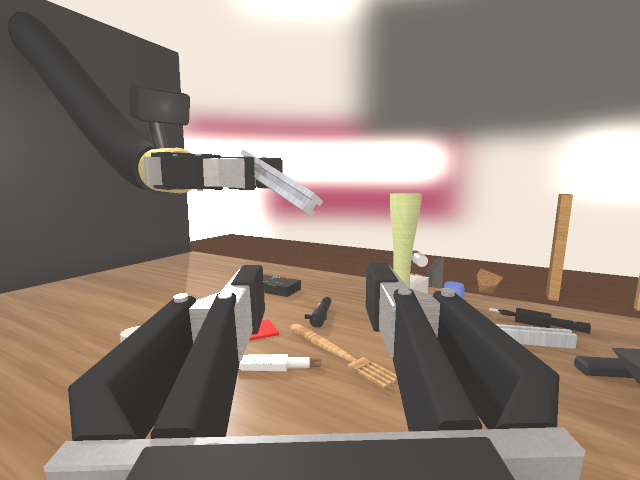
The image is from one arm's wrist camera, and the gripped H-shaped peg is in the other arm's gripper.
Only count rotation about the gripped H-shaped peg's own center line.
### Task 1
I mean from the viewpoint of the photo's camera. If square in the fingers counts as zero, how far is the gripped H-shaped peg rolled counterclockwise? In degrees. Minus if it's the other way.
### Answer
-30
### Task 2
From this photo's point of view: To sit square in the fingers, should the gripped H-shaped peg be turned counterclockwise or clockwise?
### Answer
counterclockwise
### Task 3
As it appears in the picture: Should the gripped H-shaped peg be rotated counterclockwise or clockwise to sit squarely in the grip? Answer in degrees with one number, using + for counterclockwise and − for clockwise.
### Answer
30
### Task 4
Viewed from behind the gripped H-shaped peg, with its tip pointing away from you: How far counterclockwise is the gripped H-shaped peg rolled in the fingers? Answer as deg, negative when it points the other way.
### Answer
30
